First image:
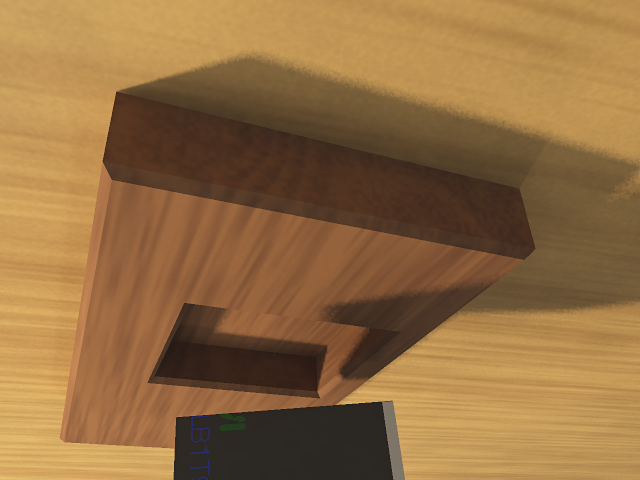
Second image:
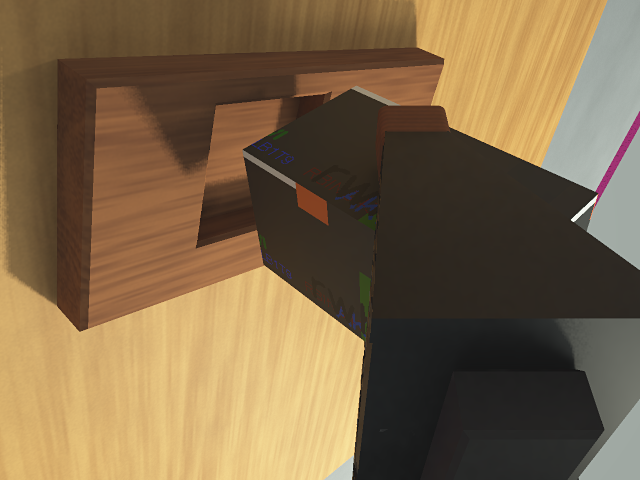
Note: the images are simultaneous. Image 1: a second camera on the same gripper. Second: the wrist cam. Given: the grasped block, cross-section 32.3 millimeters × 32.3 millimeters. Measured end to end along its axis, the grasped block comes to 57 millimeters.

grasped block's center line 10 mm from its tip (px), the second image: (339, 195)

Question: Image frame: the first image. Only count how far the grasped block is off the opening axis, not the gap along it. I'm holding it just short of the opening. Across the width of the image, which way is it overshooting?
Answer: To the right.

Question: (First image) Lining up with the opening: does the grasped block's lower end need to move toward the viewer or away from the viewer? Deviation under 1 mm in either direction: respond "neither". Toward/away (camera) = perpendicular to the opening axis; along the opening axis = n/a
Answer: toward
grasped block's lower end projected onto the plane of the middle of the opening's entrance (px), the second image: (268, 151)
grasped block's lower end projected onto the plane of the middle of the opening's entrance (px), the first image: (287, 361)

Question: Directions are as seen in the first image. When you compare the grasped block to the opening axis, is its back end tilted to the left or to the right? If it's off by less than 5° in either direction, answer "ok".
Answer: ok
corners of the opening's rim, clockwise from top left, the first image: (190, 306), (391, 333), (317, 396), (153, 381)
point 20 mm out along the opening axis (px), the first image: (263, 475)
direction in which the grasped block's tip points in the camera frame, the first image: [-0.09, -0.83, 0.54]
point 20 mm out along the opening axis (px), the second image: (323, 205)
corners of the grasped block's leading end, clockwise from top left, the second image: (241, 149), (355, 85), (359, 198), (263, 264)
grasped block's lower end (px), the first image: (287, 438)
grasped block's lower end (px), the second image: (308, 177)
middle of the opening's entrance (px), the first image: (264, 359)
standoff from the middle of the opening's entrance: 13.8 mm

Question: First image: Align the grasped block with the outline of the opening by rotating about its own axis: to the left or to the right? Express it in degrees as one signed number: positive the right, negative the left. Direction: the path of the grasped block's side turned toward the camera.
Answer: 20
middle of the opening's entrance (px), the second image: (265, 167)

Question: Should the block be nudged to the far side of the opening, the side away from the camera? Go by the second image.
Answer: Yes

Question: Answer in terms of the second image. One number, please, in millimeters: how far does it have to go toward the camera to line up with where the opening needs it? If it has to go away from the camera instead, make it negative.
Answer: -2.3 mm
